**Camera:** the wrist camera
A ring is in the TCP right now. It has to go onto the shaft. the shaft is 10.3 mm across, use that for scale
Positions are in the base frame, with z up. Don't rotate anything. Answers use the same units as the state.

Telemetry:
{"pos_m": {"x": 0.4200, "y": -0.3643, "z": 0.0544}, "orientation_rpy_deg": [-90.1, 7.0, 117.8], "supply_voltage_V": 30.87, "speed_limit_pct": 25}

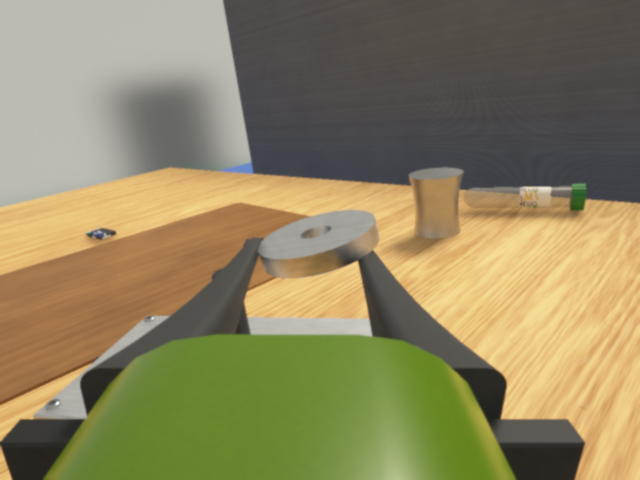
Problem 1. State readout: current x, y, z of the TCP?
{"x": 0.4200, "y": -0.3643, "z": 0.0544}
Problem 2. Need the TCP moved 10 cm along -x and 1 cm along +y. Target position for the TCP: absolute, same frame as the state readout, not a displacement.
{"x": 0.3200, "y": -0.3543, "z": 0.0544}
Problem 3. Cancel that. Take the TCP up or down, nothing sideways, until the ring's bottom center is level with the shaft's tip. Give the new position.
{"x": 0.4200, "y": -0.3643, "z": 0.0501}
